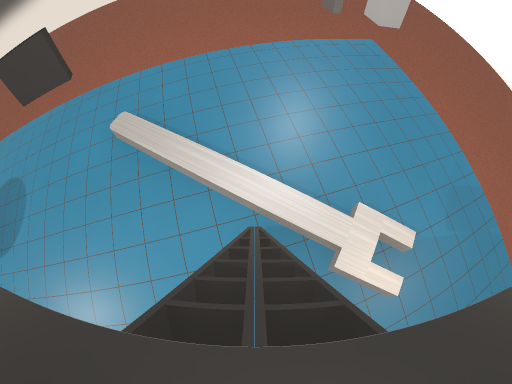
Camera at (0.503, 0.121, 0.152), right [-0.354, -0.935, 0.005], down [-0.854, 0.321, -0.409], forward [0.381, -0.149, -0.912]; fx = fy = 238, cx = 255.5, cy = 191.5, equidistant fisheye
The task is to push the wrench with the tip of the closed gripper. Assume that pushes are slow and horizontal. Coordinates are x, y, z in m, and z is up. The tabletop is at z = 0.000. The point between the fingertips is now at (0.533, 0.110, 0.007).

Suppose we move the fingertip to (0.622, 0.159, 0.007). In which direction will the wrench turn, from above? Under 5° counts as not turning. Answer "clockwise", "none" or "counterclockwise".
none

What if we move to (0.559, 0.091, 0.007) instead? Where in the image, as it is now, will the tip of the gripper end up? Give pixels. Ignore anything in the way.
(266, 194)
